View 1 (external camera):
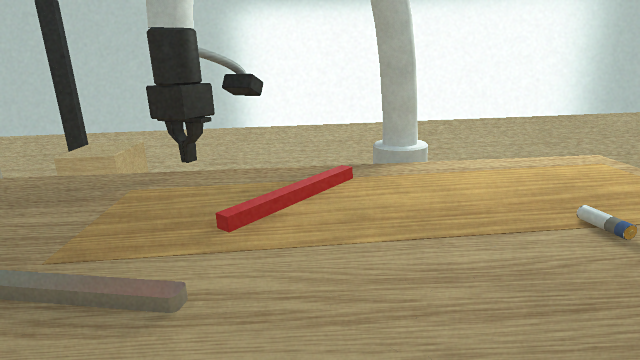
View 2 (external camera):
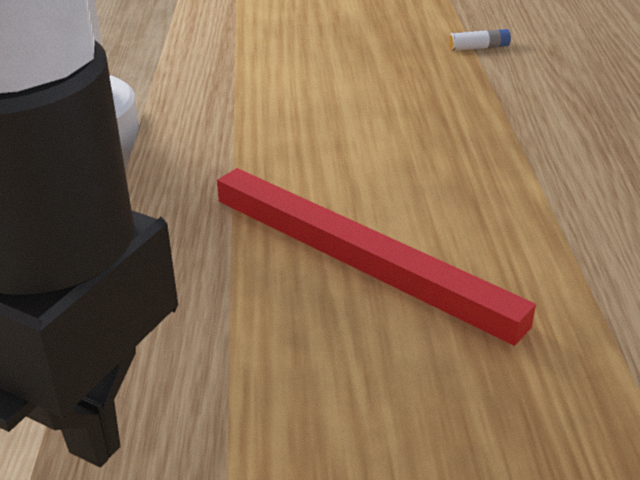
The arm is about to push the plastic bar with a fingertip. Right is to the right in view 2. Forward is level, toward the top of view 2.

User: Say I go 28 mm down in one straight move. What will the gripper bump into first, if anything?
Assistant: The table
